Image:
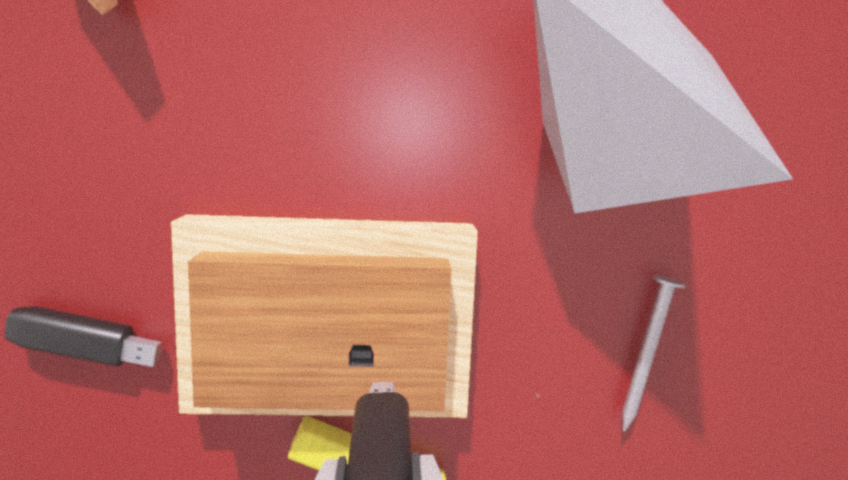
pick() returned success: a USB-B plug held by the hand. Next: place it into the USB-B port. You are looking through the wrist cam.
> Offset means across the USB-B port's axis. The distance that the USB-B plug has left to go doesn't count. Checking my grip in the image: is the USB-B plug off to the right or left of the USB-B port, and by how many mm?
Right, 7.9 mm

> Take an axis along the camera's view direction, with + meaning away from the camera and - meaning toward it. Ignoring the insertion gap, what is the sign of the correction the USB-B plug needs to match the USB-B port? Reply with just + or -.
+

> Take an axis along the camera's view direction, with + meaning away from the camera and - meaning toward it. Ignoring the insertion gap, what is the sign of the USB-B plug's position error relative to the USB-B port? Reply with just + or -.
-

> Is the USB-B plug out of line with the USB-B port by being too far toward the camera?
Yes
